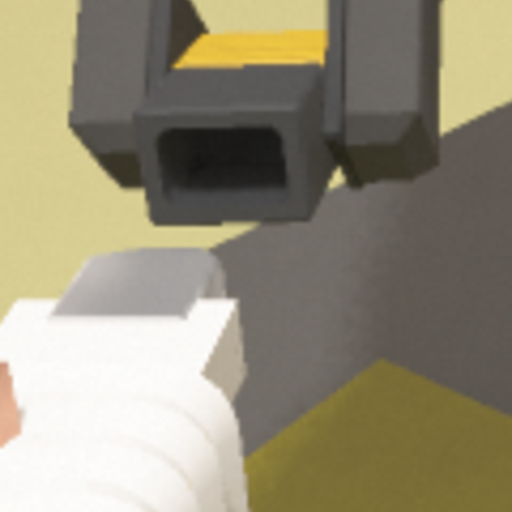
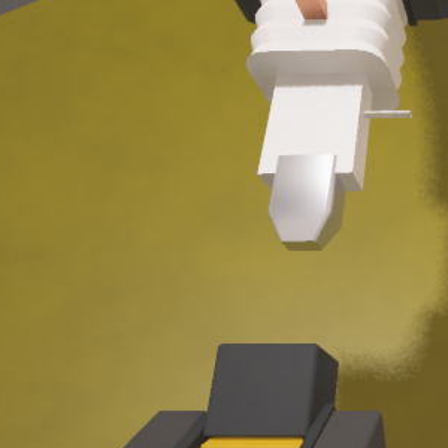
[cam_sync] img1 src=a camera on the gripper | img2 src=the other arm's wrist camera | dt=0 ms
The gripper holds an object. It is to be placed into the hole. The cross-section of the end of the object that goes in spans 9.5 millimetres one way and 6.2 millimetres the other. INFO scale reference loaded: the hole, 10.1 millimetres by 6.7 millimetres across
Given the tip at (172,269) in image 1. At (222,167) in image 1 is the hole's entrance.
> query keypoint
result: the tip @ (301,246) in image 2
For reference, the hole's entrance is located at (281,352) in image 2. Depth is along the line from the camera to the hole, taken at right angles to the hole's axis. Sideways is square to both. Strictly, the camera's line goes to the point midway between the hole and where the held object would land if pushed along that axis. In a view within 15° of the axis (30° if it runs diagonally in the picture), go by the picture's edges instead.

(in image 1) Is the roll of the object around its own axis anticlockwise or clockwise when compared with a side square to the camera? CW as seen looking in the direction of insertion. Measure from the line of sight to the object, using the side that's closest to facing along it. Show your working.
Across its tip, its midline runs from (136,269) to (208,269)
Square to the camera, that would run from (139,251) to (204,287)
So it's rolled about 33° anticlockwise
So: anticlockwise

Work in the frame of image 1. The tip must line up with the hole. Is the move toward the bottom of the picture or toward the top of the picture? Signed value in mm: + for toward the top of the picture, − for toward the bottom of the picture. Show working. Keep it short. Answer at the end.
Tip at (172,269), hole at (222,167)
Gap along the axis ≈ 16.9 mm
Pushed straight in, it lands at (224,189)
Its miss has a component of 21.4 px toward the bottom of the picture
Scale that way ≈ 11.91 px/mm
Offset = 21.4 / 11.91 = 1.8 mm
So: 1.8

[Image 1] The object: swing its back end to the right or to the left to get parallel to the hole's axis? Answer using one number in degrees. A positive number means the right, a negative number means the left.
0

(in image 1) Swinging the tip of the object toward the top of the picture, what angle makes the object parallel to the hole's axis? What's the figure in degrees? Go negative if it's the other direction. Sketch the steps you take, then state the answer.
Tip at (172,269)
30 mm back along its center line: (45,487)
If it were straight, that would be at (42,470)
The difference has a component of 17.0 px toward the bottom of the picture
At about 15.63 px/mm, that's 17.0 / 15.63 = 1.1 mm
Its back end leans asin(1.1 / 30) = 2° that way, so its tip points toward the top of the picture
So: -2

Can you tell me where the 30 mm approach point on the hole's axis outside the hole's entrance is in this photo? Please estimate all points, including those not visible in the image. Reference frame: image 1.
(120,321)

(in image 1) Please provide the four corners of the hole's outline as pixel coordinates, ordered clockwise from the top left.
(153,129), (280,125), (290,205), (165,209)

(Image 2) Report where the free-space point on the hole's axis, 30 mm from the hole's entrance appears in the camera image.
(307,162)

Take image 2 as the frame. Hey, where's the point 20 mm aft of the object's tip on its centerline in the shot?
(318,133)

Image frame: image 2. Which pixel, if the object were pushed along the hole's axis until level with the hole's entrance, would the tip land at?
(287,355)

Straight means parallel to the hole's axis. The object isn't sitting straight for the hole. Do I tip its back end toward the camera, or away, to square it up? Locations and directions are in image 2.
Toward

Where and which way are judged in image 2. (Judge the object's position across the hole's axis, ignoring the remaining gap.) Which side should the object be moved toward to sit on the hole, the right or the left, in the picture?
left
